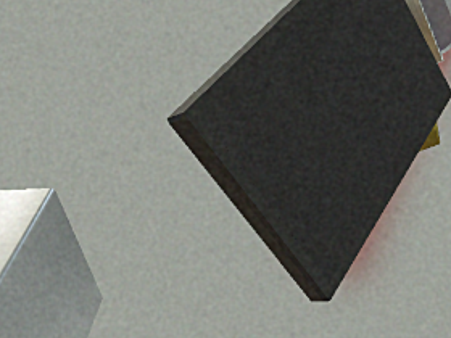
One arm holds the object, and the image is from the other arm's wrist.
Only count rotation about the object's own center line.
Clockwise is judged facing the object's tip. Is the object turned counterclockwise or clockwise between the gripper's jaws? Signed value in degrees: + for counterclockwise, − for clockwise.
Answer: +6
